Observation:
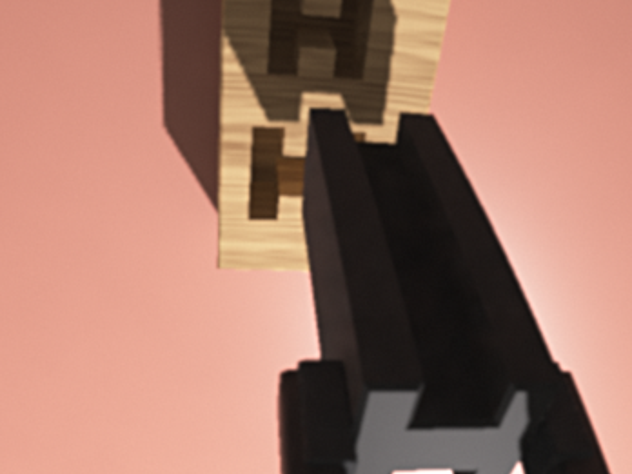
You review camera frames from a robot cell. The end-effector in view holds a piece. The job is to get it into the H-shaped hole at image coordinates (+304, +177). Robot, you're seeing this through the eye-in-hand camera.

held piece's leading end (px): (364, 161)
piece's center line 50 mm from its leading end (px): (395, 264)
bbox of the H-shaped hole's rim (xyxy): [247, 126, 366, 223]
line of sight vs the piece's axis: 31°
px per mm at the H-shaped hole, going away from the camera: 2.5
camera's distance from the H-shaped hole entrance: 22.3 cm
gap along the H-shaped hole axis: 17.0 mm
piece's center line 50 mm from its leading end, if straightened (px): (395, 264)
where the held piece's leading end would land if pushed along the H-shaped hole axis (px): (356, 136)
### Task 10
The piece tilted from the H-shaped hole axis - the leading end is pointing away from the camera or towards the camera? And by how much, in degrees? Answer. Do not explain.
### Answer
0°
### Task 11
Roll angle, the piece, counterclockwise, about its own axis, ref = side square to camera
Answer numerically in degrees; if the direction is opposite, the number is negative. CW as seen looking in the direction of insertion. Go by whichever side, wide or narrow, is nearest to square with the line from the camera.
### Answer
-22
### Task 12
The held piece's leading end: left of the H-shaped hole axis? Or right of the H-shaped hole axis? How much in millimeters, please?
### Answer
right, 19.8 mm
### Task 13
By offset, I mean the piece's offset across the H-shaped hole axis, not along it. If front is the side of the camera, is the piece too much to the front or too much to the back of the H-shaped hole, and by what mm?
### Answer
Too much to the front, 11.2 mm.
